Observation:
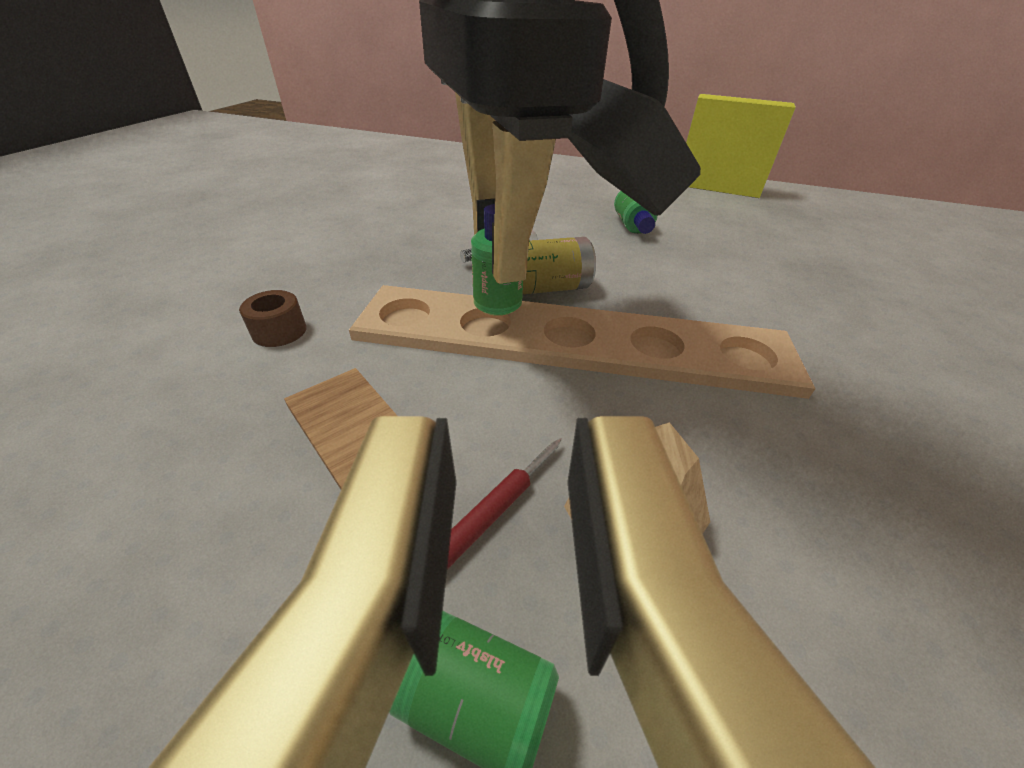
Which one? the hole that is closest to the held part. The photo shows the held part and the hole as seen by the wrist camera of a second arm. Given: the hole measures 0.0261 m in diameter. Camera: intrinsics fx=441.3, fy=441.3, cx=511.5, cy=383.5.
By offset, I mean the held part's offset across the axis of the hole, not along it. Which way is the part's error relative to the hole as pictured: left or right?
Right

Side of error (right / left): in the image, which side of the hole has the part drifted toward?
Right

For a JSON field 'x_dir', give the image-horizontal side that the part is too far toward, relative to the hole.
right
